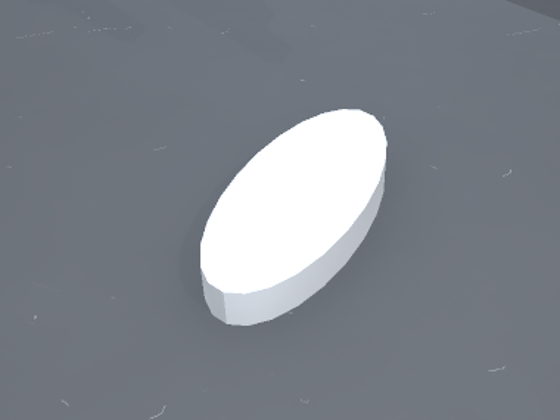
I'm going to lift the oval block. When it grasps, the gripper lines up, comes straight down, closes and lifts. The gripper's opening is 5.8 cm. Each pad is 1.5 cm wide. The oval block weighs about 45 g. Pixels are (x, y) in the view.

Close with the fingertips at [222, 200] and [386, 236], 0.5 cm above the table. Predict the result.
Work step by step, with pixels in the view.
Way in: clear.
The fingers overlap it by 0.8 cm from their tips.
Width at the pads: 4.5 cm
Once gripped, the pads press on it head-on.
Weight: about 45 g
Center of mass: [300, 205], 0.4 cm horizontally from the middle of where it's gripped
The pads can hold that.
Answer: It's held firmly, and lifts cleanly.
